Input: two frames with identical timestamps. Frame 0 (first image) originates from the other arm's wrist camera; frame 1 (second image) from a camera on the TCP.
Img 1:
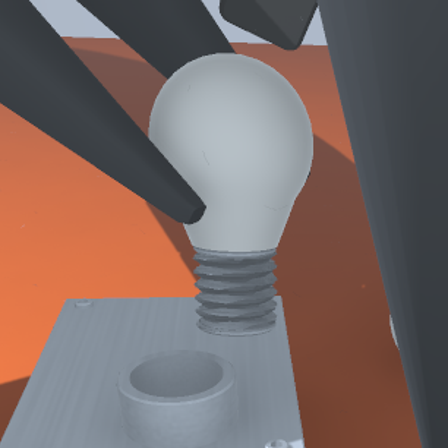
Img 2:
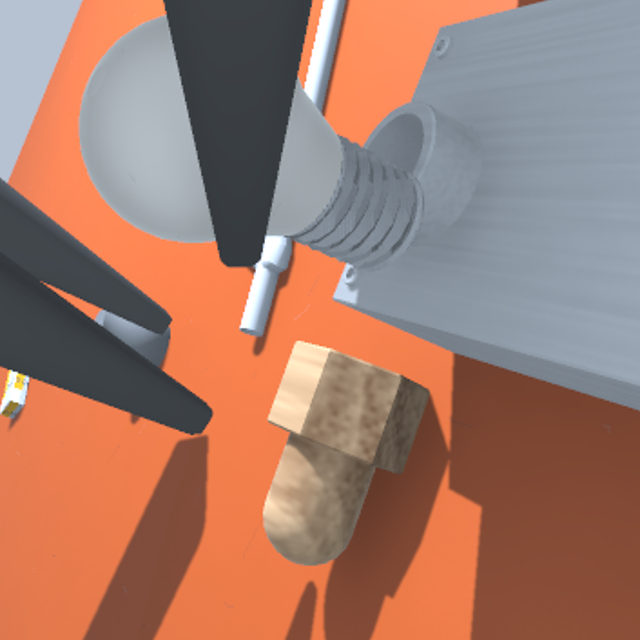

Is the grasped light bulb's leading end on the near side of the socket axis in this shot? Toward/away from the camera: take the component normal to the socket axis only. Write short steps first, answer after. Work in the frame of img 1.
Img 1: leading end at (237, 326), socket at (177, 374)
Img 2: leading end at (385, 221), socket at (387, 161)
Let g be the gap along the axis, d the offset away from img 1's camera, and s the offset to the right in img 1
s ≈ 12.5 mm
In img 1 it looks 9.1 mm out along the axis: 0.89 g + 0.46 d - 0.02 s = 9.1
In img 2 it looks -3.9 mm out along the axis: 0.88 g - 0.45 d - 0.14 s = -3.9
Solving: g = 4.0 mm, d = 12.6 mm
Answer: No

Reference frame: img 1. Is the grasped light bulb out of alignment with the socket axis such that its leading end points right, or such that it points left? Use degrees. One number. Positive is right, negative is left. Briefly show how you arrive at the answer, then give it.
Leading end at (237, 326)
50 mm back along its center line: (230, 63)
If it were straight, that would be at (223, 64)
The difference has a component of 9.0 px right
At about 5.65 px/mm, that's 9.0 / 5.65 = 1.6 mm
Its tail end leans asin(1.6 / 50) = 2° that way, so its leading end points left
Answer: -2

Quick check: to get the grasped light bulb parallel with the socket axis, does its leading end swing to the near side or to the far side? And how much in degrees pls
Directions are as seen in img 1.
9° to the far side
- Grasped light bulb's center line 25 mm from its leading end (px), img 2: (257, 159)
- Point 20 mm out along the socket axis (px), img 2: (289, 112)
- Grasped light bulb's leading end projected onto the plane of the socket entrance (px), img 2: (405, 231)
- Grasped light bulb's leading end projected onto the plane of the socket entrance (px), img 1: (237, 343)
